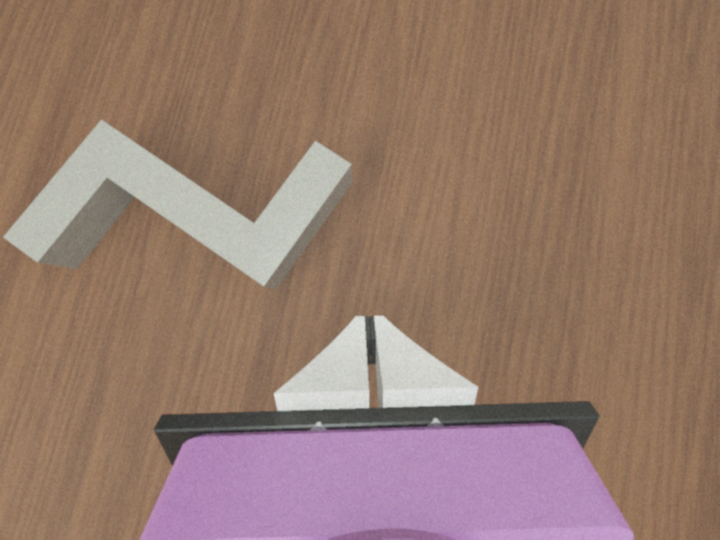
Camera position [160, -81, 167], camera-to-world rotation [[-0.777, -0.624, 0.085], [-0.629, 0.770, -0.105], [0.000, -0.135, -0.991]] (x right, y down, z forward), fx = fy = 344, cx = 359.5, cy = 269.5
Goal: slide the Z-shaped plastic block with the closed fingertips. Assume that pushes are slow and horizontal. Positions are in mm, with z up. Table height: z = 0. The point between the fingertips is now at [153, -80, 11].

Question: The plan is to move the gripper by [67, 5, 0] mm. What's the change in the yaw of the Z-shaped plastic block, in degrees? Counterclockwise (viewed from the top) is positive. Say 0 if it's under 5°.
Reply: 0

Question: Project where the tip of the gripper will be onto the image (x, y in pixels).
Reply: [250, 244]
